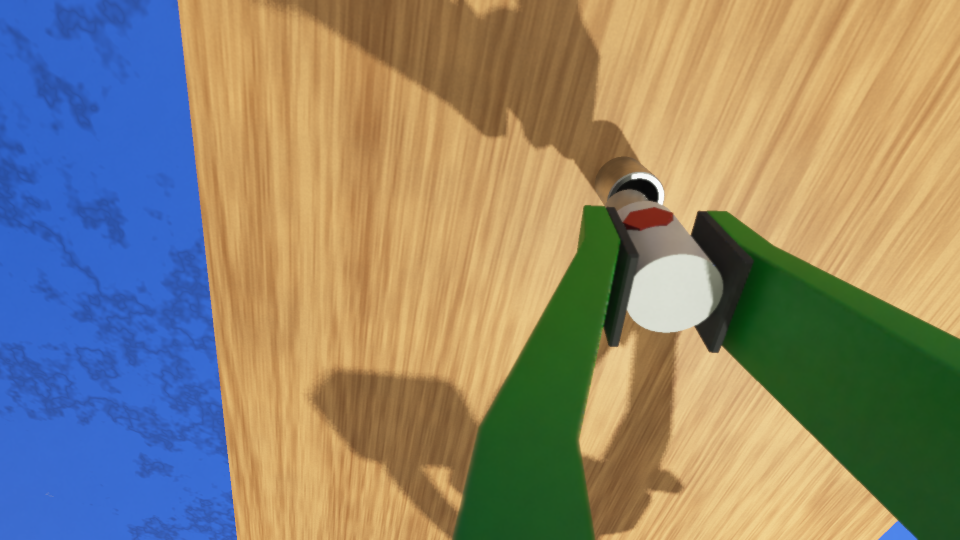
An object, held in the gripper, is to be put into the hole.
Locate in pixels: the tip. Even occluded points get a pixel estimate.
[625, 210]

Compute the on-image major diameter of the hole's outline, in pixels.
48 px

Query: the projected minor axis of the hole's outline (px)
41 px

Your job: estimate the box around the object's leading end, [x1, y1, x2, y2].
[603, 190, 647, 229]

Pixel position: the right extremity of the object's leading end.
[647, 210]

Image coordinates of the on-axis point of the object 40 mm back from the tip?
[669, 289]

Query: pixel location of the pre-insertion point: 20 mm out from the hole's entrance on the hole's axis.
[658, 226]

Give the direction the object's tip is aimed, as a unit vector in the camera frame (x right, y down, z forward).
[0.07, -0.51, 0.86]

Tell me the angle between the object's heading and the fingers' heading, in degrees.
0.0°

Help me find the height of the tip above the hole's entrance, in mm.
5 mm

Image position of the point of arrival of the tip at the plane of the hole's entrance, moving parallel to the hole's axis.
[620, 203]

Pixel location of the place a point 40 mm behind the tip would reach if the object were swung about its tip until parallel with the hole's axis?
[678, 281]

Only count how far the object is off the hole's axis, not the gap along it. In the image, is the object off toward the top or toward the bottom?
Bottom

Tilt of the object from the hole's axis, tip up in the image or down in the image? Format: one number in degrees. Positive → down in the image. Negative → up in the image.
-2.6

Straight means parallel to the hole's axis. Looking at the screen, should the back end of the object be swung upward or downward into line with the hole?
upward
